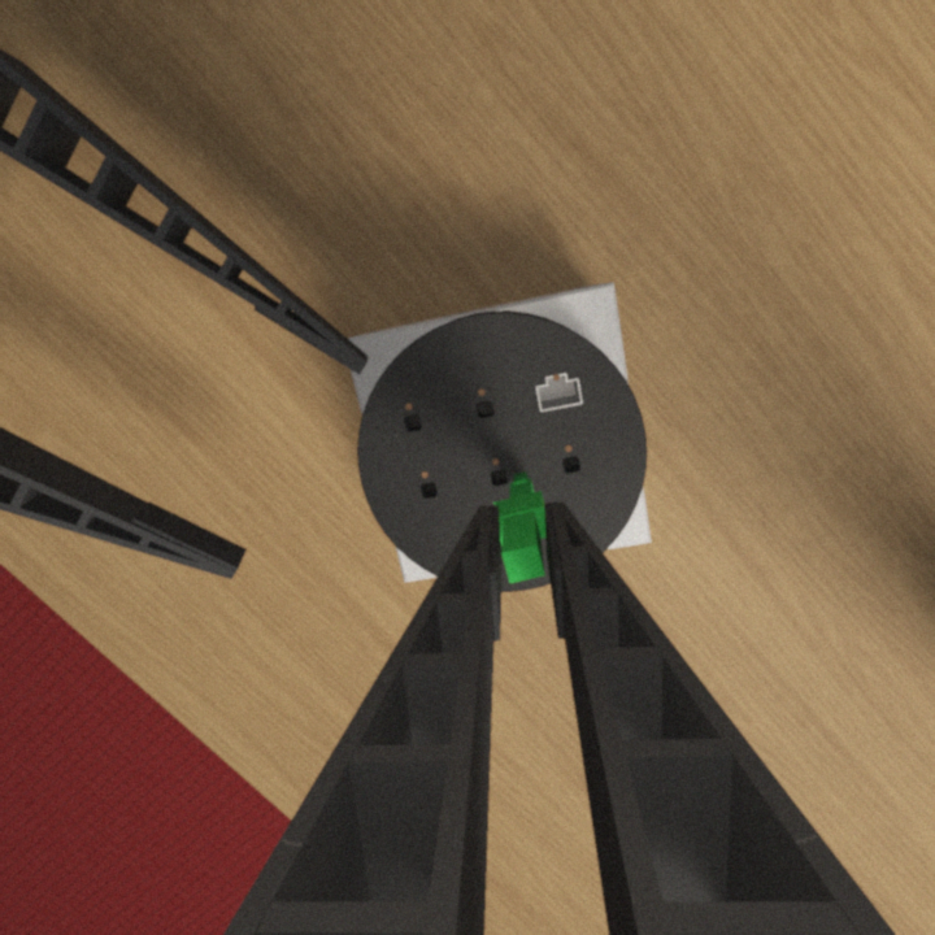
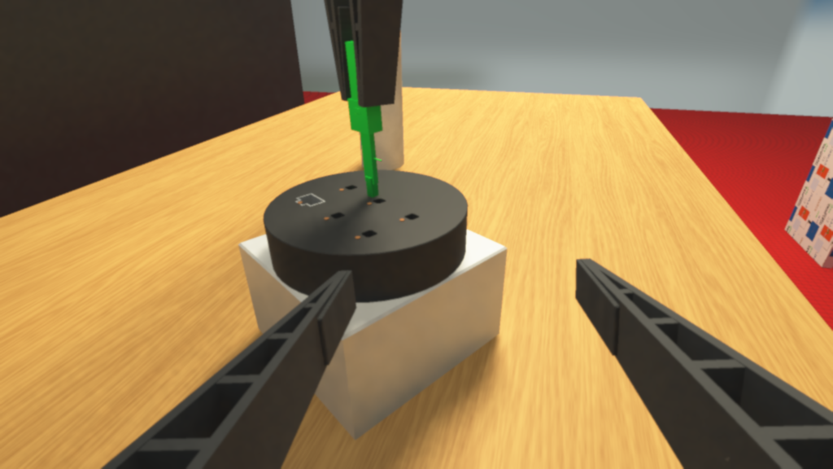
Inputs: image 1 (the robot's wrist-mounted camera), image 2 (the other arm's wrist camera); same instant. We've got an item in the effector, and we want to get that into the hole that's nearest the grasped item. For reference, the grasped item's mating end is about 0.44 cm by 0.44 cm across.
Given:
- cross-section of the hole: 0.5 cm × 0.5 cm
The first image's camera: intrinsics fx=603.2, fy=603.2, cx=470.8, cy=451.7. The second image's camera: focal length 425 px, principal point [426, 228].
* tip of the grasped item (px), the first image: [521, 479]
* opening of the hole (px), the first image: [499, 477]
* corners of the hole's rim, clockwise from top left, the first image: [489, 471], [505, 469], [508, 483], [492, 486]
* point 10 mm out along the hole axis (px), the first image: [498, 487]
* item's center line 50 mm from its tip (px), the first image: [522, 535]
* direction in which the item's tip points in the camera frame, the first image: [0.07, -0.22, 0.97]
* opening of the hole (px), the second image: [379, 200]
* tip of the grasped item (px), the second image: [373, 195]
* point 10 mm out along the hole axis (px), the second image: [377, 180]
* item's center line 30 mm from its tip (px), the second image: [367, 133]
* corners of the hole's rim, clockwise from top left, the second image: [371, 200], [380, 197], [386, 200], [378, 204]
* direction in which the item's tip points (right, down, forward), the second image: [0.03, 0.88, 0.48]
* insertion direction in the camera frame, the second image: [0.01, 0.89, 0.46]
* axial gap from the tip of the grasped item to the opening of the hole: 0.2 mm
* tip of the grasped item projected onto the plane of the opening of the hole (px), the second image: [373, 195]
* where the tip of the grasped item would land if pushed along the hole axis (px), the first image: [521, 478]
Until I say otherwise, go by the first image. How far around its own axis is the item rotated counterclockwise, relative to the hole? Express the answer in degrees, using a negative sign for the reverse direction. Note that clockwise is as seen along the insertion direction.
4
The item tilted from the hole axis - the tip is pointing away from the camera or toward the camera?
away
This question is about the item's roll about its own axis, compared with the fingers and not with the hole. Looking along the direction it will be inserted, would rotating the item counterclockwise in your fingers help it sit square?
No
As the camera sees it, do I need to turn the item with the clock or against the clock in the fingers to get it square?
with
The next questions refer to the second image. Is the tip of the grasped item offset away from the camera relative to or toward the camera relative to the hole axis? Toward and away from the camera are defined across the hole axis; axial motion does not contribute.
away
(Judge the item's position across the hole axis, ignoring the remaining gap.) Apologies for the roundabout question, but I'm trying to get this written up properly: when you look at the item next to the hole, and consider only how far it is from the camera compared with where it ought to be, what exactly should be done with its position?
Move it closer to the camera
